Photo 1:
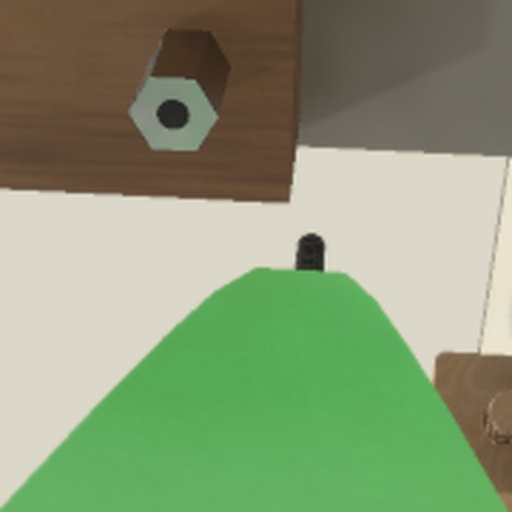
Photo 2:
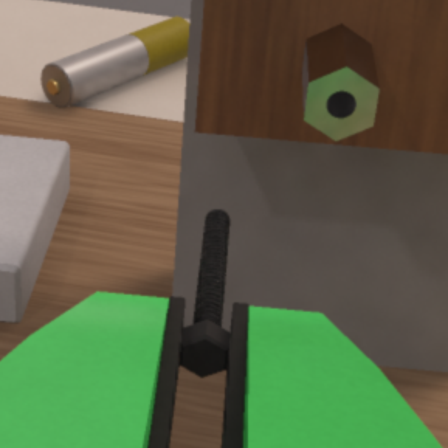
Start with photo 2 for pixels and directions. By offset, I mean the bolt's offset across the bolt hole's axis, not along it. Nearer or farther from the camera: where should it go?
nearer
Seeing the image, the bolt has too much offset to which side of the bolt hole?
The left
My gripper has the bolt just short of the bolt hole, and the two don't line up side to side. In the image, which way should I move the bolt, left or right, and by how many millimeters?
Right, 13.9 mm
